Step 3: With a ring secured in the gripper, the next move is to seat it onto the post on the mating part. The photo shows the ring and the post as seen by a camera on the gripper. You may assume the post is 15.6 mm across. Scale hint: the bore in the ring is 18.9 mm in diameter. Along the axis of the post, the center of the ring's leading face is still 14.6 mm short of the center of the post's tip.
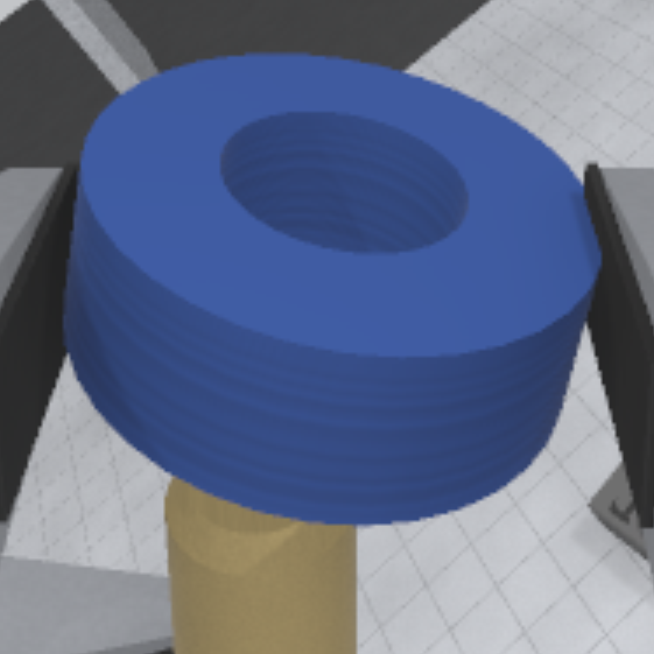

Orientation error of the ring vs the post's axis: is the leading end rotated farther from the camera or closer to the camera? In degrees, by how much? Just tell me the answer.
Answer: 1.3° farther

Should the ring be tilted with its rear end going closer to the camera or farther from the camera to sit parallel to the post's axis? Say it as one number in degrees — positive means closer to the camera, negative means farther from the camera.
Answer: -1.3

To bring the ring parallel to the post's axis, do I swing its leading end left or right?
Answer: right

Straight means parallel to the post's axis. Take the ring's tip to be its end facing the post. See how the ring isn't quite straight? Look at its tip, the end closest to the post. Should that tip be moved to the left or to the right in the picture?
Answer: Right

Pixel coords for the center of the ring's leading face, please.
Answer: (316, 322)

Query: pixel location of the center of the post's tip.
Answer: (259, 475)

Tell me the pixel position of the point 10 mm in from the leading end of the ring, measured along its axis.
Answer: (337, 212)

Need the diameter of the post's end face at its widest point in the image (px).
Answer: 143

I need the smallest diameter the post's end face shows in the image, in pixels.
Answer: 108

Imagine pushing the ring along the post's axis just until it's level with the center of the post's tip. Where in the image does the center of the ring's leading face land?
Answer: (319, 474)
